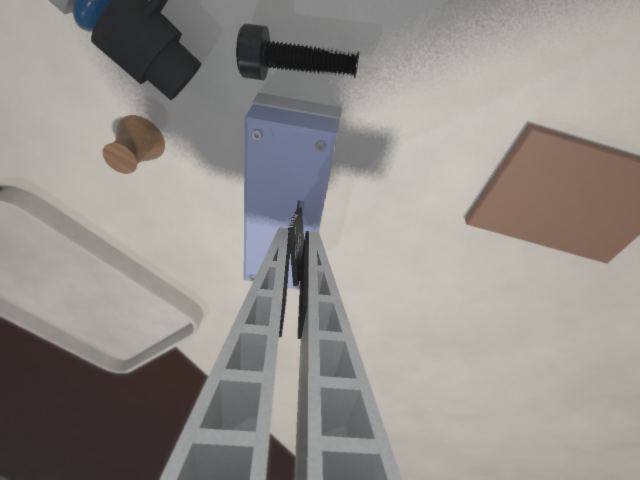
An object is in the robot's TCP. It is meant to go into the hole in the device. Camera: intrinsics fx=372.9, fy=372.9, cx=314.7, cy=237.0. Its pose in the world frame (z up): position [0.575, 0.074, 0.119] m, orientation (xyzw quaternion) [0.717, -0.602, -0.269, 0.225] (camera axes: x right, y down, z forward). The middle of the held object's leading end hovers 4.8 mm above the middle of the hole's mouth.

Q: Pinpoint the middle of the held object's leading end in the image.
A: (301, 233)
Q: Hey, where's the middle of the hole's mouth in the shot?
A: (298, 222)
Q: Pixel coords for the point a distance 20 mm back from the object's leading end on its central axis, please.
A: (296, 247)
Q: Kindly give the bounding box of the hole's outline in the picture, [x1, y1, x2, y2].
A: [292, 200, 304, 242]
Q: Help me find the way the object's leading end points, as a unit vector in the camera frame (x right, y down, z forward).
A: [0.06, -0.30, 0.95]
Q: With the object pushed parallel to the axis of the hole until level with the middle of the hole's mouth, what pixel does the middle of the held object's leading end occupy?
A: (302, 226)
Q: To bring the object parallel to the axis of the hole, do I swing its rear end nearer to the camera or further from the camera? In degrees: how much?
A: 23.3° further
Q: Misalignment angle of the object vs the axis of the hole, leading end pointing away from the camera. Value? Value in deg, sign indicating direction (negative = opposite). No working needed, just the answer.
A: +23.3
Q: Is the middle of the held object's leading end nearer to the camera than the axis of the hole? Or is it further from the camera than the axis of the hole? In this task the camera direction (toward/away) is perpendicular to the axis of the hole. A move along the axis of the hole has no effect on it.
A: further
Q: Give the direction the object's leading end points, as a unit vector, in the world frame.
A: [-0.40, -0.01, -0.92]
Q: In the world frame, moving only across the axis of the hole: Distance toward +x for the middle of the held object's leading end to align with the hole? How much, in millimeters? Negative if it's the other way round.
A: +1.9
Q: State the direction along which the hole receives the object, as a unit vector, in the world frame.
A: [0.00, 0.00, -1.00]
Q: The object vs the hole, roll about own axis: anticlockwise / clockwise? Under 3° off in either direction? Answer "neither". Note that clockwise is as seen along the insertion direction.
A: anticlockwise
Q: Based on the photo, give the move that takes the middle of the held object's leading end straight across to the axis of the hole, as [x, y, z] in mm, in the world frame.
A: [1.9, 2.4, 0.0]
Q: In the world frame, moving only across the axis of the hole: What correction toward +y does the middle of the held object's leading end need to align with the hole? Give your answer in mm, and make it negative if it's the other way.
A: +2.4
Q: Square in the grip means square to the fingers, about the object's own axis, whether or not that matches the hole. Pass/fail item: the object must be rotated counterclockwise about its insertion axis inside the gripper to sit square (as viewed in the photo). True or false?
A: False
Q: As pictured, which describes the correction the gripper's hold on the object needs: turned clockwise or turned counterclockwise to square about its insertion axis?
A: It needs to be turned clockwise.
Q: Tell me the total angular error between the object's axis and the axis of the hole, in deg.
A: 23.4
